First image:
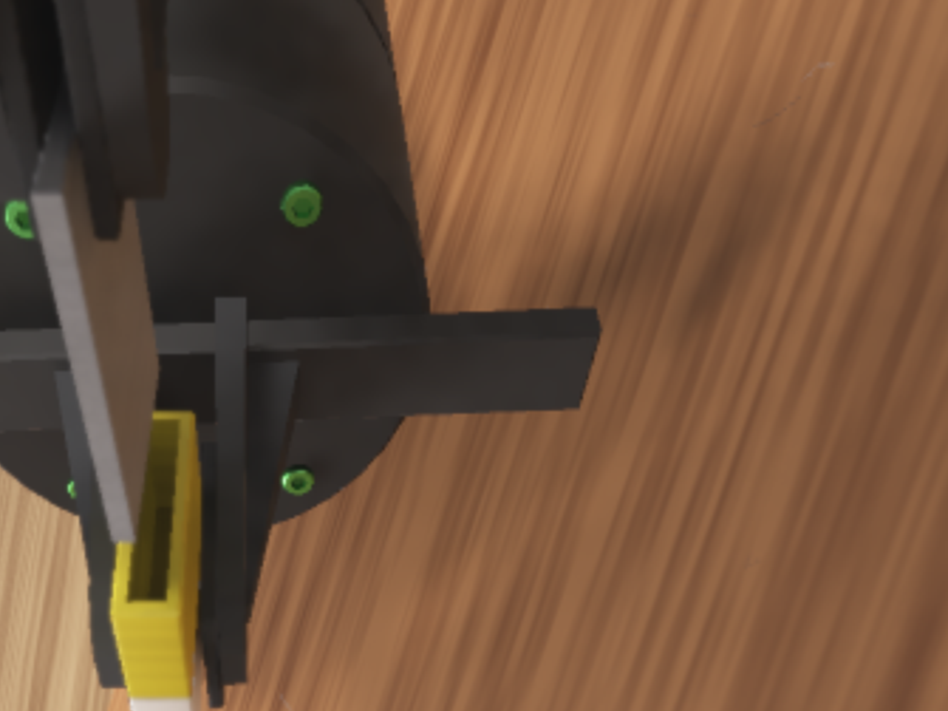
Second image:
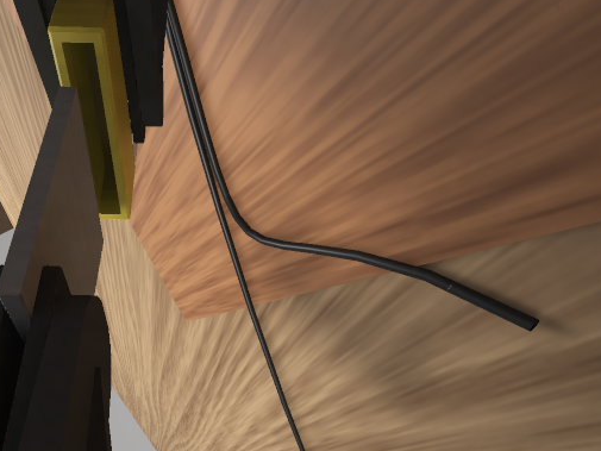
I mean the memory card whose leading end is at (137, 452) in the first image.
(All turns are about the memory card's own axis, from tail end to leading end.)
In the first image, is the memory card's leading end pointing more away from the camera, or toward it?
away

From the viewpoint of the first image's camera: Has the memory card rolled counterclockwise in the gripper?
no

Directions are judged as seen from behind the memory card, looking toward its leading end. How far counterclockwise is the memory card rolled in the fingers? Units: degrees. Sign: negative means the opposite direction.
-1.8
